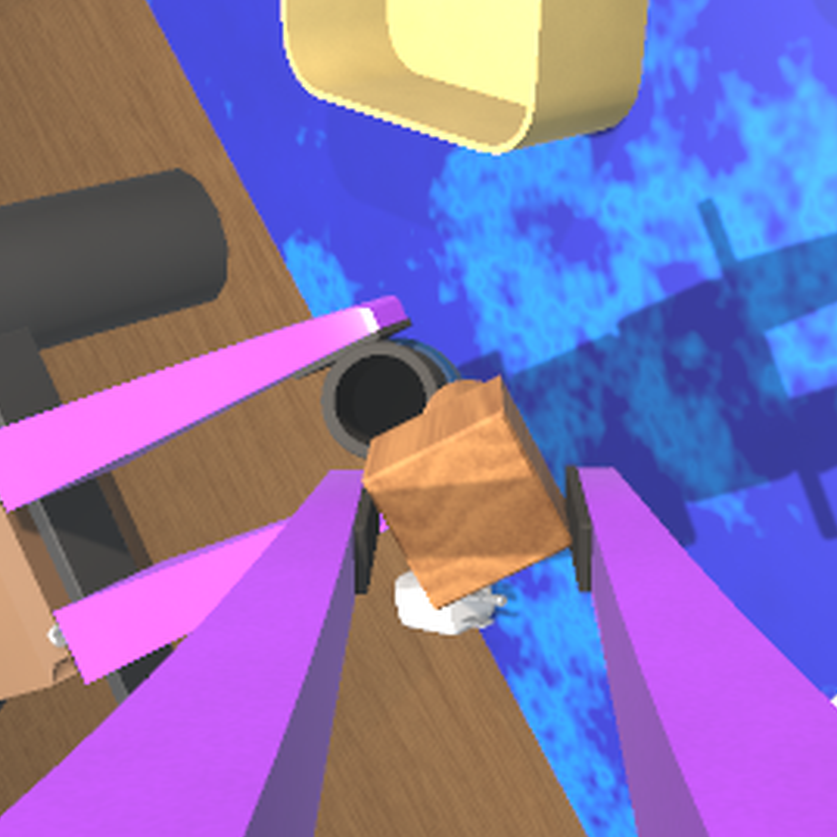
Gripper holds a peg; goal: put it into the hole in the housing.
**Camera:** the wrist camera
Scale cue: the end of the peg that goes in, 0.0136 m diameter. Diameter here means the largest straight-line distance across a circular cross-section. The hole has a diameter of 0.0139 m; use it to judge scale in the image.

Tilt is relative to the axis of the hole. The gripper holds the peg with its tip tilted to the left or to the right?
The tip is tilted to the left.
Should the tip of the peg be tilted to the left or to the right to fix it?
The tip should be tilted to the right.
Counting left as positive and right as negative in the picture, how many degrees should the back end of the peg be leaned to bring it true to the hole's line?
5°
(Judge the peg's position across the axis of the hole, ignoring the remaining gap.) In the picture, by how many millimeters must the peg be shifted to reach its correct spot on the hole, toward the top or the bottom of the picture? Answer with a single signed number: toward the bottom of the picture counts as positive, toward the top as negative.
-3.2 mm
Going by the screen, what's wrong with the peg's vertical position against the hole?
It's low
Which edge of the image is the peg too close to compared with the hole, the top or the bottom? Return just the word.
bottom
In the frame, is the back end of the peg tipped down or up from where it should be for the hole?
down
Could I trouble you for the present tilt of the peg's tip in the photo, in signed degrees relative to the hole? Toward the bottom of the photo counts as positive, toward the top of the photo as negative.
-14°
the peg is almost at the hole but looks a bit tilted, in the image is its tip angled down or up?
its tip is angled up.
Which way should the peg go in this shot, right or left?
It should go left.
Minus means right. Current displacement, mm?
-13.6 mm
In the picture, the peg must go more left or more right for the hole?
More left
